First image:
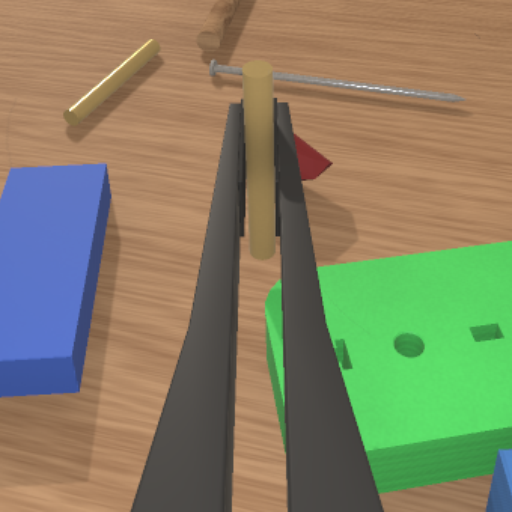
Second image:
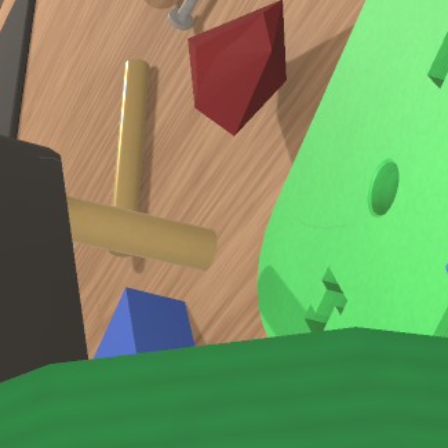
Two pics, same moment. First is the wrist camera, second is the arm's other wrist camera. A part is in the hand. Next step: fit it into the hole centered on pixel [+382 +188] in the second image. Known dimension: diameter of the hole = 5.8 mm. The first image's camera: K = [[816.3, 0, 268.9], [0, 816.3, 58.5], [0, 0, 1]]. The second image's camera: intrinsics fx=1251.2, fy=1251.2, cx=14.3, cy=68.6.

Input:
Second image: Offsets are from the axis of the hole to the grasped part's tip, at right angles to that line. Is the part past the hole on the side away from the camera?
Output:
Yes

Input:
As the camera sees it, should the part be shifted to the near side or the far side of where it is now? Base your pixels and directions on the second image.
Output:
the near side

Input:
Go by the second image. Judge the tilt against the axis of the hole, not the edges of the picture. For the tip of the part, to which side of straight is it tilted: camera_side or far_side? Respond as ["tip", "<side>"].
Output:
["tip", "far_side"]

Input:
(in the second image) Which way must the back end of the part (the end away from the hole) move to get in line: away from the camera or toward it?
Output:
Away from the camera

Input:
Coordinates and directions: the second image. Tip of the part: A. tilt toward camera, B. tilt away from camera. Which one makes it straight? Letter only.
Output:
A

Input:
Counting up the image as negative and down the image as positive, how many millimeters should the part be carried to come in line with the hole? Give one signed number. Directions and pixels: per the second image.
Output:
-12 mm
